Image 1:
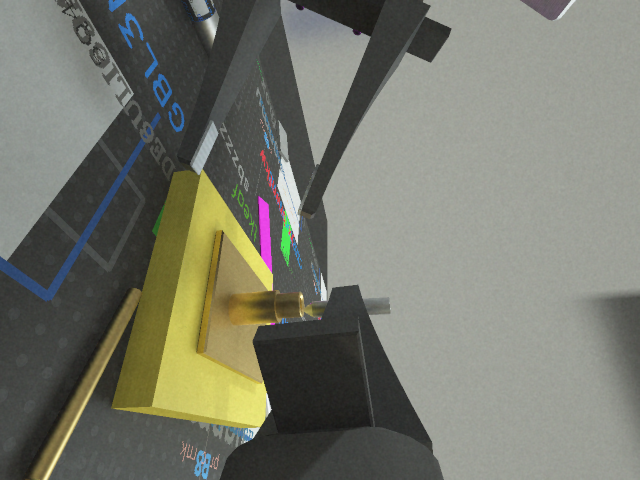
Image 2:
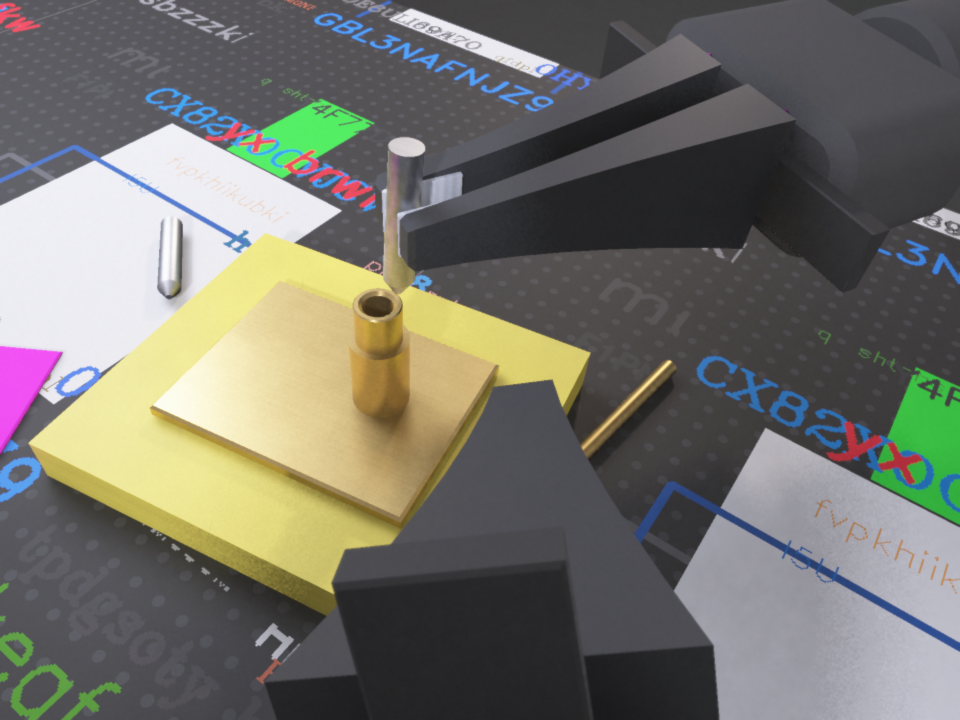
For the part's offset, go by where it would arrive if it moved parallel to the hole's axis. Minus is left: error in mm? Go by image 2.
5.7 mm

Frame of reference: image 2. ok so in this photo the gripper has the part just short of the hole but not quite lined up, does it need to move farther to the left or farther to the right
farther to the left

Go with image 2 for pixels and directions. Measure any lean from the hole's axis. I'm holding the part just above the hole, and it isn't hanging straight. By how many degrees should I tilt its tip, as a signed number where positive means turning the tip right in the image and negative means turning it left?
3.3°

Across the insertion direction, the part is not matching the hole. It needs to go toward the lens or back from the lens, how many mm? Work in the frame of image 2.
Toward the lens, 2.3 mm.
